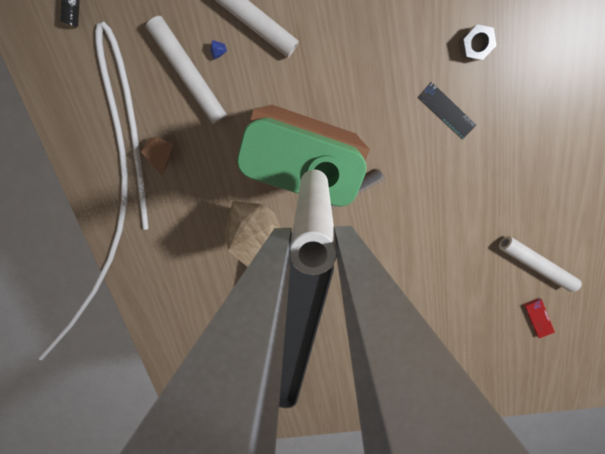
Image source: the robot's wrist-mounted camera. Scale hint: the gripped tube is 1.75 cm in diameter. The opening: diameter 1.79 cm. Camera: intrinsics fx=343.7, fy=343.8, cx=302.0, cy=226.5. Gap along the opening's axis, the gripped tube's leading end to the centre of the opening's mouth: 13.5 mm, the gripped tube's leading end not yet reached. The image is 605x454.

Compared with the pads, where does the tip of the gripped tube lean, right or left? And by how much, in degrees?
right, 1°

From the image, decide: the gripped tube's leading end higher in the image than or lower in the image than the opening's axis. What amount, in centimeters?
lower, 0.23 cm

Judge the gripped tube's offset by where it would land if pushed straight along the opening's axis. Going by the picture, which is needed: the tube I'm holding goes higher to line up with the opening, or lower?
higher

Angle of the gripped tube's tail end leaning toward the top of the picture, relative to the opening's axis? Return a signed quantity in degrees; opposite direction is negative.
0
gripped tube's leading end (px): (314, 183)
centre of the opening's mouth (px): (325, 174)
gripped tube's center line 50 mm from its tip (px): (313, 208)
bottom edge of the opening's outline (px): (325, 187)
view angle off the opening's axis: 13°
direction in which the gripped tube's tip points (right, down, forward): [0.04, -0.37, 0.93]
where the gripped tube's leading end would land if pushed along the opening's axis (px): (314, 178)
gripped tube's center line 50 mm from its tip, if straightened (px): (312, 207)
